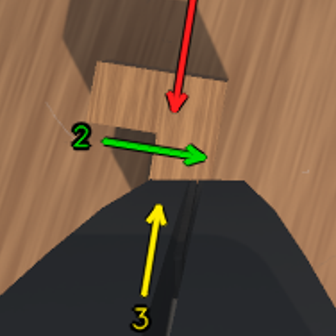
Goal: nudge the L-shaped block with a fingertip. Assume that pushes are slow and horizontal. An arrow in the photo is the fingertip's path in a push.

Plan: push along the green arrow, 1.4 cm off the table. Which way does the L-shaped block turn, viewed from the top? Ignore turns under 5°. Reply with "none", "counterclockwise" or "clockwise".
counterclockwise
